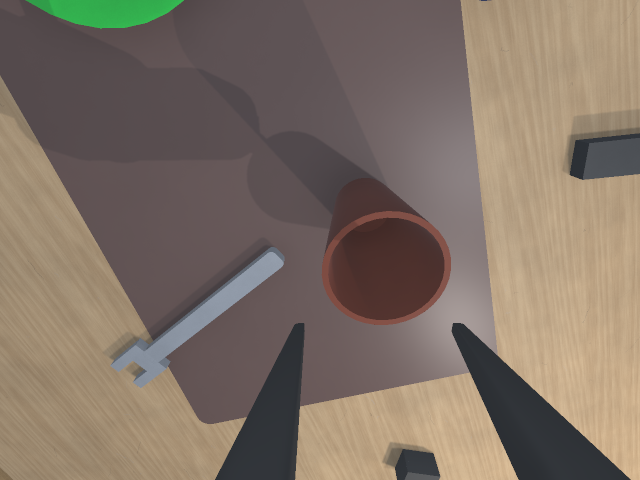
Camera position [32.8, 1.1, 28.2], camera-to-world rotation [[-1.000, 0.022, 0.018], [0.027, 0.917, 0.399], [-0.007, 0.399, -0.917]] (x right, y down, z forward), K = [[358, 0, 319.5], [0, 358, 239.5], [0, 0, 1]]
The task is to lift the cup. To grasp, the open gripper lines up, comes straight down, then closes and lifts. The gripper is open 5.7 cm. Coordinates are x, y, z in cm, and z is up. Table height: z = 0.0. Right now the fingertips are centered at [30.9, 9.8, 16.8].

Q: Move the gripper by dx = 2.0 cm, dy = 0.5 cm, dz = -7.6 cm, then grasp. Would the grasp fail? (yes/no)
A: no

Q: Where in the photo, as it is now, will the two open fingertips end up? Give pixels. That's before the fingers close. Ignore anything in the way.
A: [276, 255] and [373, 254]
